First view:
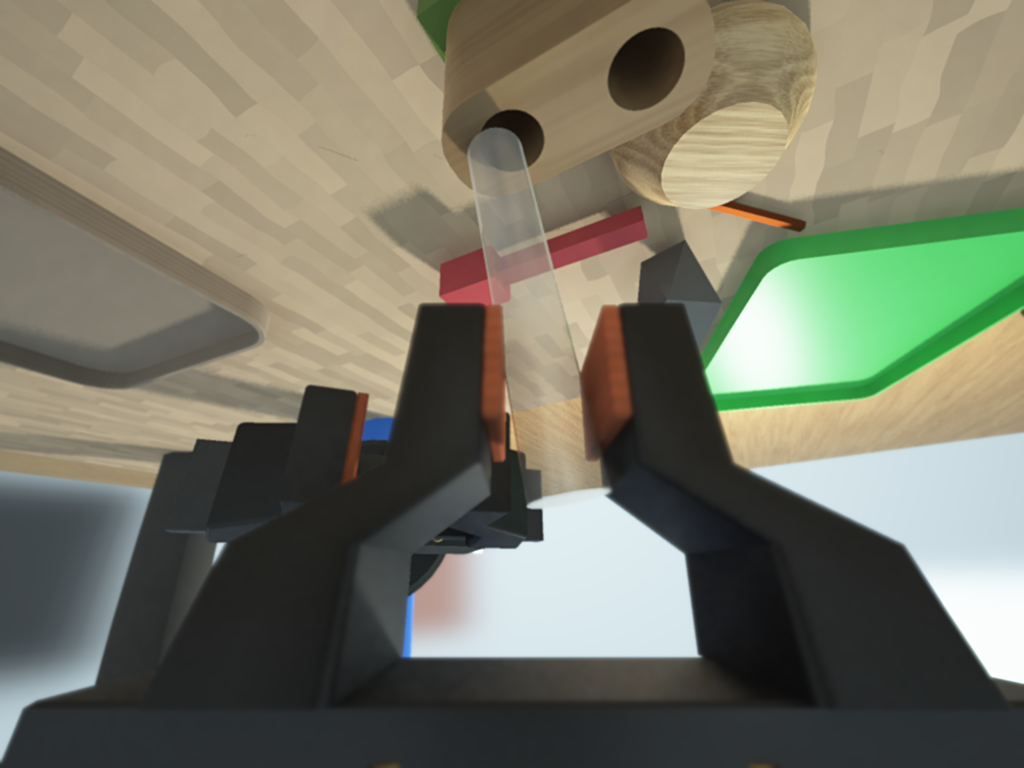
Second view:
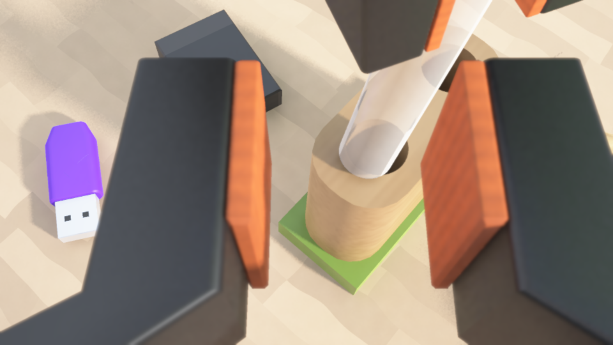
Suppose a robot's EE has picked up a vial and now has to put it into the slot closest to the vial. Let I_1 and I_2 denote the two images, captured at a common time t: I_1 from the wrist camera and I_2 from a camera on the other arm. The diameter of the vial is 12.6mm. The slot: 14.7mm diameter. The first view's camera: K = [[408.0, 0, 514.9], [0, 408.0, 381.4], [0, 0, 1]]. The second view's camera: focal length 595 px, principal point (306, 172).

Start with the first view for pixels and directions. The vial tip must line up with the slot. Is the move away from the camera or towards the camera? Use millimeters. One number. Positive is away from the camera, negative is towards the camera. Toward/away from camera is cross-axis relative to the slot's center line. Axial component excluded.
-1.5
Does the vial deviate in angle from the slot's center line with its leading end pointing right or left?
left
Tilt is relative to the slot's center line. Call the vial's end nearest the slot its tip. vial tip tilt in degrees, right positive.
-7
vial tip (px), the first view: (494, 152)
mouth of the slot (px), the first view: (511, 142)
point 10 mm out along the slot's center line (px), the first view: (513, 173)
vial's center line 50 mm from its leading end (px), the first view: (534, 338)
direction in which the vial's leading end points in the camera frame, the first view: [-0.16, -0.89, 0.42]
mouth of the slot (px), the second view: (377, 146)
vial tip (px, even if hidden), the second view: (364, 156)
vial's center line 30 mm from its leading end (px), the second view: (403, 80)
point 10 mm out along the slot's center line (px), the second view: (384, 125)
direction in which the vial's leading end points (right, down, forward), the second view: [-0.15, 0.44, 0.88]
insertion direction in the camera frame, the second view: [-0.04, 0.41, 0.91]
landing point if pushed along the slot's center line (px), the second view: (364, 157)
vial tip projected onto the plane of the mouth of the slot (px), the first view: (494, 149)
